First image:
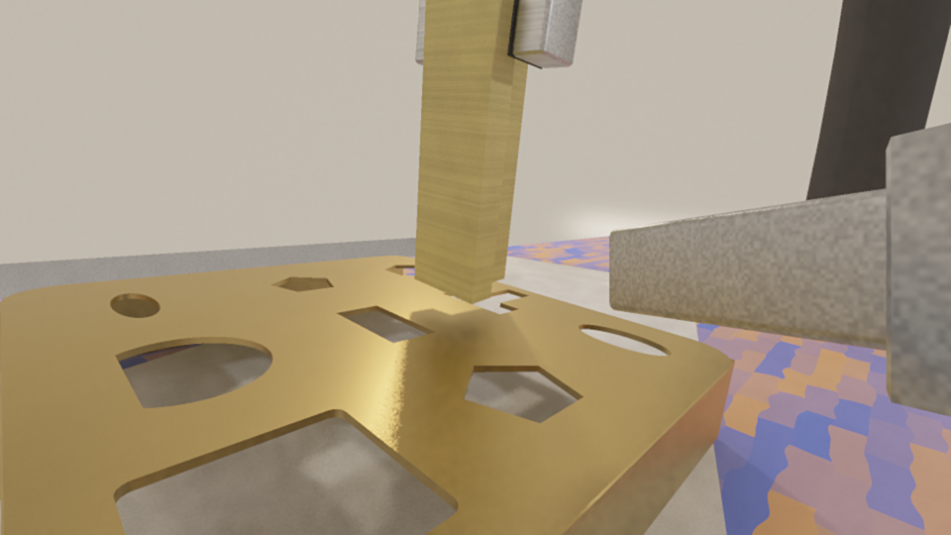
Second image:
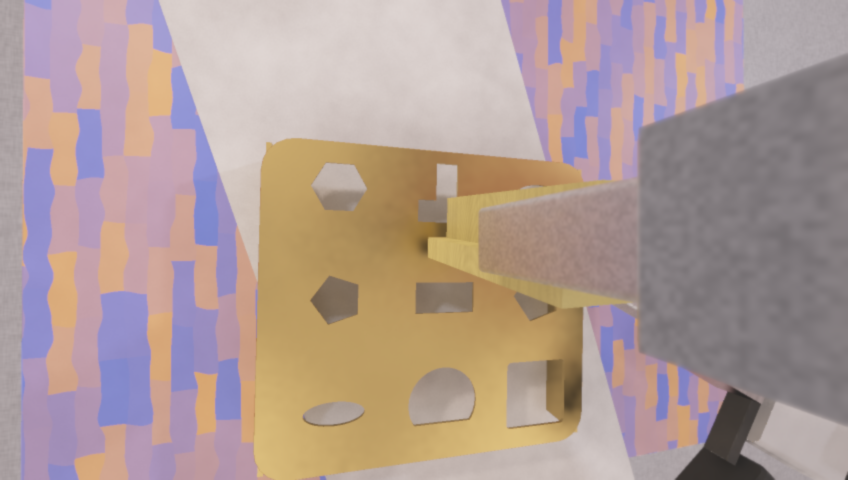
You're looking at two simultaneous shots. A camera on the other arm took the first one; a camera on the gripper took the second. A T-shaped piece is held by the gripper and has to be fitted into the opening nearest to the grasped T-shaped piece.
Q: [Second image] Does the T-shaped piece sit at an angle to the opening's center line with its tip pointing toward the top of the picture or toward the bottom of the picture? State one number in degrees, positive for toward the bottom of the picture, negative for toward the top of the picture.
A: -5.7
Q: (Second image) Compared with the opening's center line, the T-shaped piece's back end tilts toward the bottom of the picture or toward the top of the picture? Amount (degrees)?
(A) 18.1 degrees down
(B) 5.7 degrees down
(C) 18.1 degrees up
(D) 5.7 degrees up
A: B
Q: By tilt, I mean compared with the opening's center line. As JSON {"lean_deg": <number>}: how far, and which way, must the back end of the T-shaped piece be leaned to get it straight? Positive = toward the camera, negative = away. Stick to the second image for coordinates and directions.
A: {"lean_deg": 2.7}
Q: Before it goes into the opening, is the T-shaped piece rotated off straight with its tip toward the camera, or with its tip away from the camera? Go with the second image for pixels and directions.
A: It's rotated with its tip toward the camera.
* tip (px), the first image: [469, 282]
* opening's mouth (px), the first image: [495, 297]
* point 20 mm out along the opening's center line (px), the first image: [499, 259]
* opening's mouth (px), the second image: [447, 193]
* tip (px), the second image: [456, 227]
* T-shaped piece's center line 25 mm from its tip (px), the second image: [474, 229]
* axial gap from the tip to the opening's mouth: 11 mm
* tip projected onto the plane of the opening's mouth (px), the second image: [450, 228]
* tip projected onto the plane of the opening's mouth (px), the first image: [467, 305]
